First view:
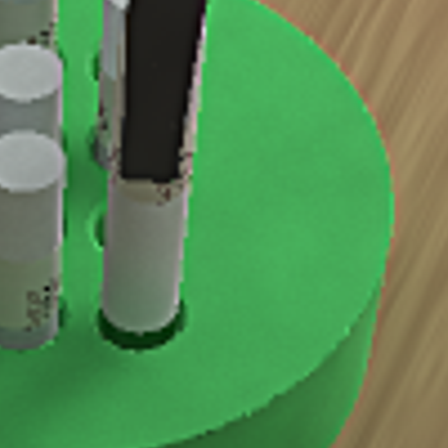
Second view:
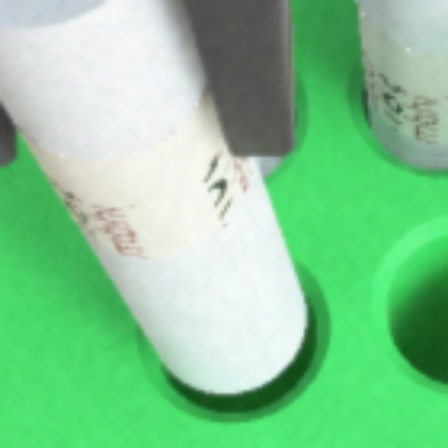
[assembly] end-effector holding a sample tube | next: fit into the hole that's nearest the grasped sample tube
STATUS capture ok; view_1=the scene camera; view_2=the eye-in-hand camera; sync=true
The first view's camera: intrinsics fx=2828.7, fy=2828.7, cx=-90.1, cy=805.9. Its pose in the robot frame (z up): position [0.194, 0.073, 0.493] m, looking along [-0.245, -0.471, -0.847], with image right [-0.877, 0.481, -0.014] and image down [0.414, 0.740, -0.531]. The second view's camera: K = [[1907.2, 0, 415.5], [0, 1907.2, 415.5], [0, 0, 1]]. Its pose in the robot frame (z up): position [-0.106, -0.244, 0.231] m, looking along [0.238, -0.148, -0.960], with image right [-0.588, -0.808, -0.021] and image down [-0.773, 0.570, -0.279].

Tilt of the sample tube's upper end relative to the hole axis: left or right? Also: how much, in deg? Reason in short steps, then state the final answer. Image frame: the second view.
Tip at [229, 321]
50 mm back along its center line: [133, 119]
If it were straight, that would be at [157, 117]
The difference has a component of 24.2 px left
At about 12.57 px/mm, that's 24.2 / 12.57 = 1.9 mm
Its upper end leans asin(1.9 / 50) = 2° that way, so its tip points right
So: left, 2°

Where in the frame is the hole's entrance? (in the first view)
[138, 314]

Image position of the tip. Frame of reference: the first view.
[139, 305]

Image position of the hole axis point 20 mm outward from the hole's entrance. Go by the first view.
[143, 248]

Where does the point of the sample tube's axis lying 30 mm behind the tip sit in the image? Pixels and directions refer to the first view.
[147, 209]

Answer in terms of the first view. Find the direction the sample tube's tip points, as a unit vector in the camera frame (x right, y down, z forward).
[0.02, 0.50, 0.87]

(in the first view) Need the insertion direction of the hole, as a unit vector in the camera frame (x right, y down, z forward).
[0.01, 0.53, 0.85]

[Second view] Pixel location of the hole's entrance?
[233, 329]

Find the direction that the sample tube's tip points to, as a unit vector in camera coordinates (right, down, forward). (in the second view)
[0.06, 0.28, 0.96]

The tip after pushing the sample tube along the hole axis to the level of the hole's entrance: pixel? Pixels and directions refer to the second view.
[232, 330]

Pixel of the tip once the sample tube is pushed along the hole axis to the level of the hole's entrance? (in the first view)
[138, 314]
